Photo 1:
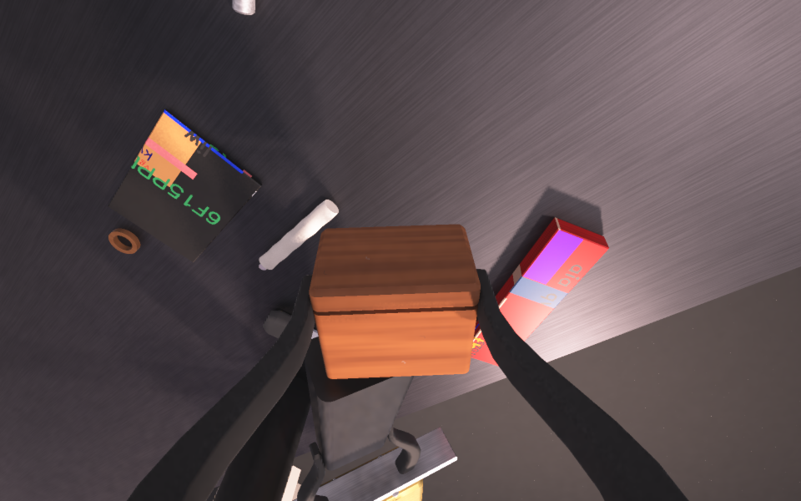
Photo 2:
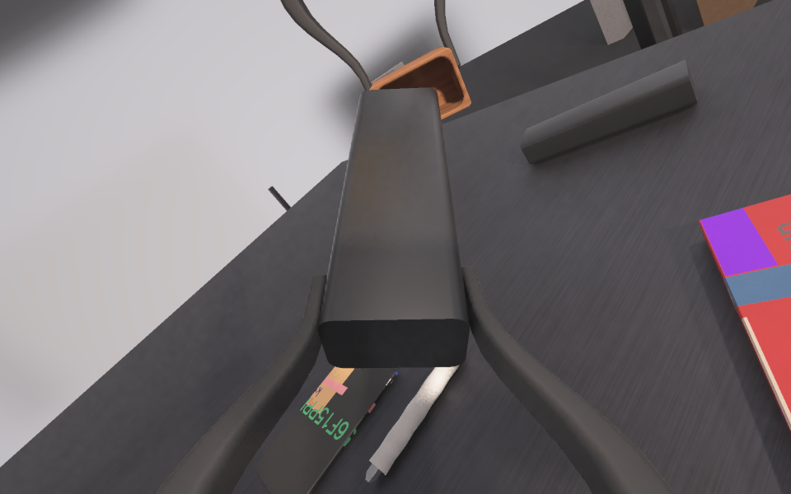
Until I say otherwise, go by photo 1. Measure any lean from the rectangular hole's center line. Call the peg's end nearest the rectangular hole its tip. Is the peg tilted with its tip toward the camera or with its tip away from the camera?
It's tilted 16° with its tip toward the camera.

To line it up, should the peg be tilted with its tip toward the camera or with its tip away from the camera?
Tilt it 16° with its tip away from the camera.

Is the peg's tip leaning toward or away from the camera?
It's leaning toward the camera.

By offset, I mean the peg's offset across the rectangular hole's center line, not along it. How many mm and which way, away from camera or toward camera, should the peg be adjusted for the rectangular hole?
1.3 mm toward the camera.

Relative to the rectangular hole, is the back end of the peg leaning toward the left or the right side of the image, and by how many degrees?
Toward the left side, 7 degrees

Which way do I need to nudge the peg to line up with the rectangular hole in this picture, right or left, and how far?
Right, 11.2 mm

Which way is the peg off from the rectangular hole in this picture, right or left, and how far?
Left, 11.2 mm
